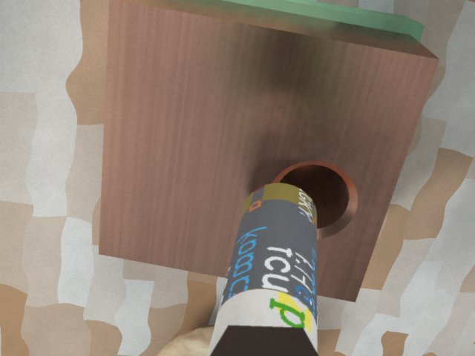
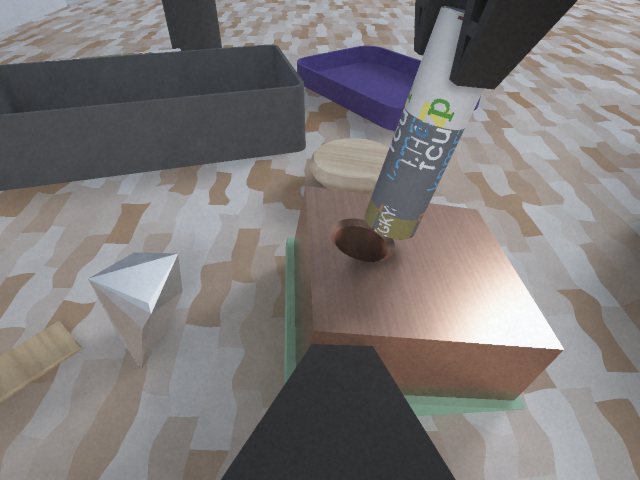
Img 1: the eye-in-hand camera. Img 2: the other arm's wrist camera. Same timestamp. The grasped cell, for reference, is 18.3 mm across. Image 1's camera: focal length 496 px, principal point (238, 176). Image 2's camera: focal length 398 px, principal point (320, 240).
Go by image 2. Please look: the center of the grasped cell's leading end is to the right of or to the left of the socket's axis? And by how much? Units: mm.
Right, 7 mm
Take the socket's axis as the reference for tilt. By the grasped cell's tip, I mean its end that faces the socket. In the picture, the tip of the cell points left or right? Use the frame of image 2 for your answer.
left
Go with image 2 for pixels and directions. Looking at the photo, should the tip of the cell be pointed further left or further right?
It should be pointed further right.
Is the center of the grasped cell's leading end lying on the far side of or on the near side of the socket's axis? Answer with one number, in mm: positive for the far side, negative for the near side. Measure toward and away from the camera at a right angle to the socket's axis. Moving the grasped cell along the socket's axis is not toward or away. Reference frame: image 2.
5
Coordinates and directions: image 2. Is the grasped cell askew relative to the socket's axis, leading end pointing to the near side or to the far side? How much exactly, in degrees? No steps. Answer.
Near side, 2.9°
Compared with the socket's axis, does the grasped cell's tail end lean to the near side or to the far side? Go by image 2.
Far side
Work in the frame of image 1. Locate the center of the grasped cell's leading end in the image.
(279, 214)
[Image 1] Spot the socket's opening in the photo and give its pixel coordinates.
(312, 201)
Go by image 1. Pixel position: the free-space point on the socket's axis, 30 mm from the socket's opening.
(318, 272)
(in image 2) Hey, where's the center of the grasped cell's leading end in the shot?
(389, 223)
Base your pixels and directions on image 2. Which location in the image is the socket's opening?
(362, 238)
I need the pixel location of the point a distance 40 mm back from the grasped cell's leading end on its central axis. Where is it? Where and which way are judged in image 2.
(436, 112)
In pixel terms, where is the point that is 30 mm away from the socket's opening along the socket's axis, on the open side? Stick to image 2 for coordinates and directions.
(388, 163)
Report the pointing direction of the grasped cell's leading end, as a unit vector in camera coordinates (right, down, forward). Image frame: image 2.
[-0.23, 0.78, 0.58]
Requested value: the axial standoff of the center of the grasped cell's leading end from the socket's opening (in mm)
7 mm
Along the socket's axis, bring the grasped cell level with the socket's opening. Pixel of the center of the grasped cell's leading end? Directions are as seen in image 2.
(384, 238)
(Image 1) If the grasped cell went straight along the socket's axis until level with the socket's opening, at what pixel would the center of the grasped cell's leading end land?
(280, 201)
